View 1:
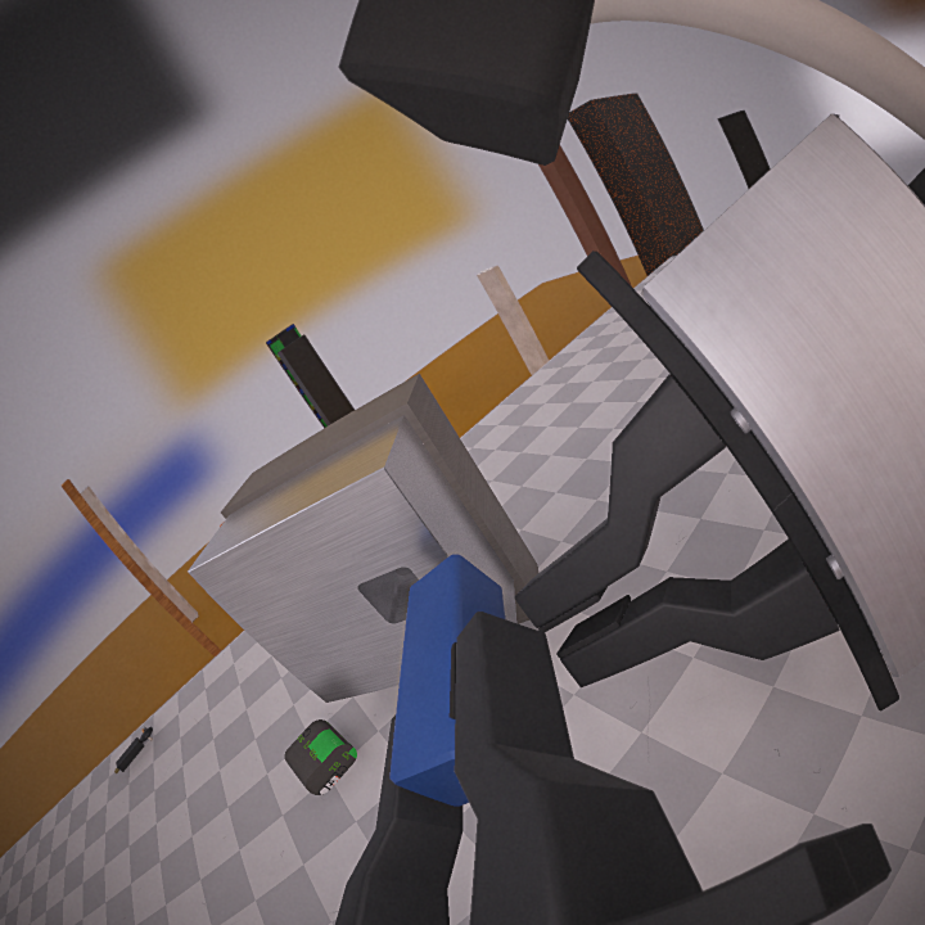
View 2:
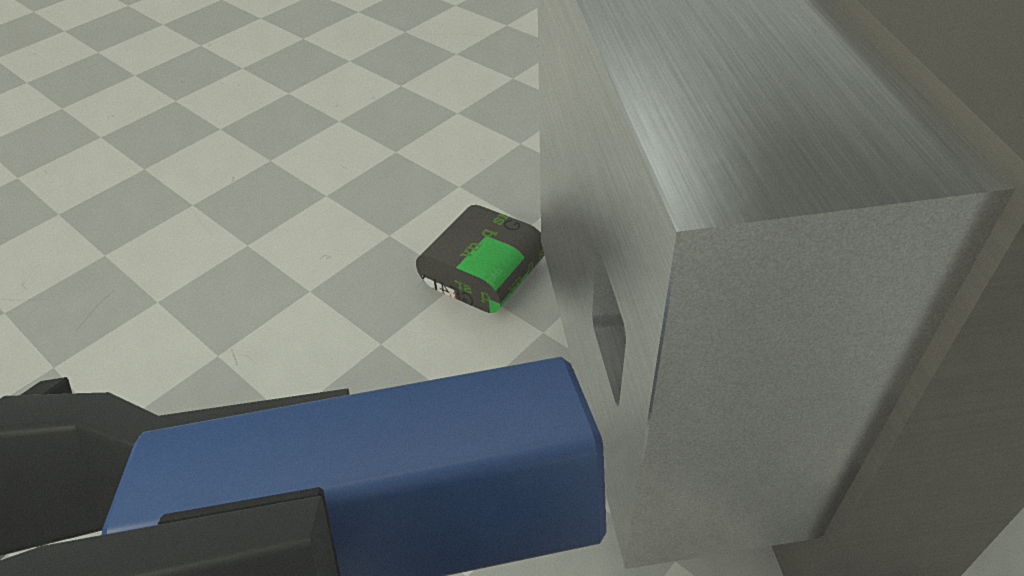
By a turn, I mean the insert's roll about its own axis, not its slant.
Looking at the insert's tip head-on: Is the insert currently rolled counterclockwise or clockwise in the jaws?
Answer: Counterclockwise
